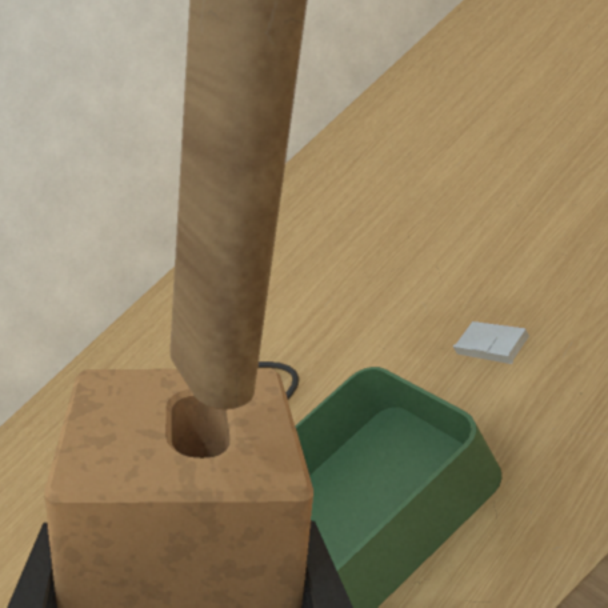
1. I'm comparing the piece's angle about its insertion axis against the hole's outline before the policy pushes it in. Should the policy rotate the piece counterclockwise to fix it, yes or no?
No.

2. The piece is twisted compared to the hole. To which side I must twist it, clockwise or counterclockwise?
Clockwise

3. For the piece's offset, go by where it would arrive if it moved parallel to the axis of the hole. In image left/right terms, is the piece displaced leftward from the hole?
No

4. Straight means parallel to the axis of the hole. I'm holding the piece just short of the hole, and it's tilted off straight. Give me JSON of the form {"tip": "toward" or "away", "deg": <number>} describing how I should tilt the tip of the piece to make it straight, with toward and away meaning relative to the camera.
{"tip": "toward", "deg": 4}

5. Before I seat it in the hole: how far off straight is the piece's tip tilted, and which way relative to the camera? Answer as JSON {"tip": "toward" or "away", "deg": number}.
{"tip": "away", "deg": 4}

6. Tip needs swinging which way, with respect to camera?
Toward the camera.

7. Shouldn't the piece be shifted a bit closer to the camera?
No

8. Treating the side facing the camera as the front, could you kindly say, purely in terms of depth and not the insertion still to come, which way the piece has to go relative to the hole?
Toward the back

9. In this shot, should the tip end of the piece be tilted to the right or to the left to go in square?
It should be tilted to the right.

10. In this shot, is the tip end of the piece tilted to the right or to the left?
It's tilted to the left.

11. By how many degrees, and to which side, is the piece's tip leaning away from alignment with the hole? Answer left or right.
3 degrees, left
